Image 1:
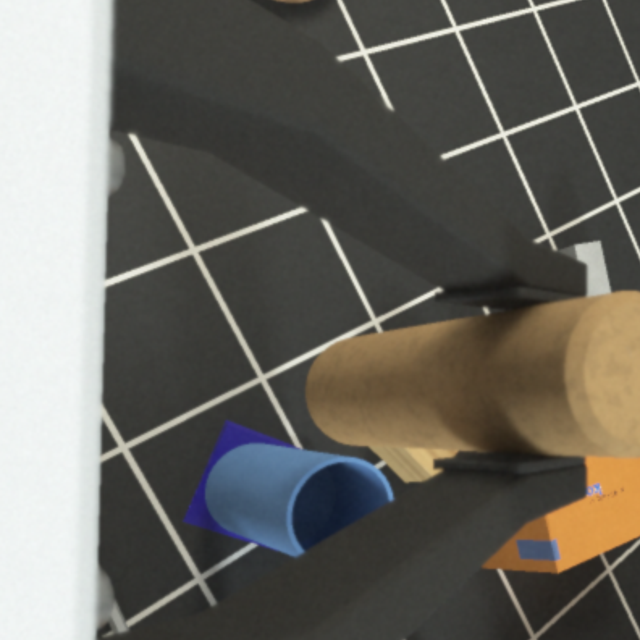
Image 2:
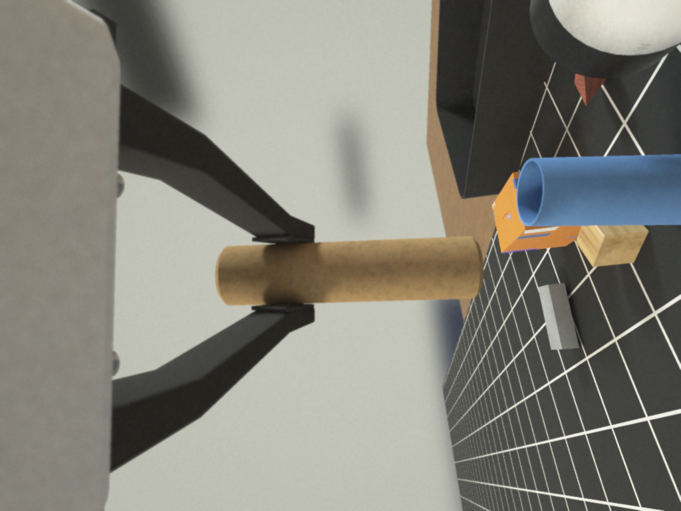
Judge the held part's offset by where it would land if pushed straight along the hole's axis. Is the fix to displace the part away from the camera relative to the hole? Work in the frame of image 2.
Yes

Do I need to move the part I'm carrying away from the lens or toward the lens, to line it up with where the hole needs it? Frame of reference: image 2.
I need to move it away from the lens.

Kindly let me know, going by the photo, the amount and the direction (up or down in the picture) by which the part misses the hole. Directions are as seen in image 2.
Down, 31 mm

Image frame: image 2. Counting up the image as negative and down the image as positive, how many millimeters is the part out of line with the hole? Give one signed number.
+31 mm

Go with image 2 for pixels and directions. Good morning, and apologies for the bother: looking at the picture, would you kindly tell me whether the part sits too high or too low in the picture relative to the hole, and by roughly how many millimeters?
Too low, by 31 mm

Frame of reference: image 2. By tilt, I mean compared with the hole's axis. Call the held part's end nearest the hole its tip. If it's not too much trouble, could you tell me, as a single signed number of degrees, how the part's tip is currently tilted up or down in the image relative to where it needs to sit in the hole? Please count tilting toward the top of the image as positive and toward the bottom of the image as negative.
+1.9°

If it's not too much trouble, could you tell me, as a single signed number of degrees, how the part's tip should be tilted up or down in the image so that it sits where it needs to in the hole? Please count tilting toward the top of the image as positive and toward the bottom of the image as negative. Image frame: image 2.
-1.9°

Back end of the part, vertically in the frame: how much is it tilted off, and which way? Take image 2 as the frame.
1.9°, down
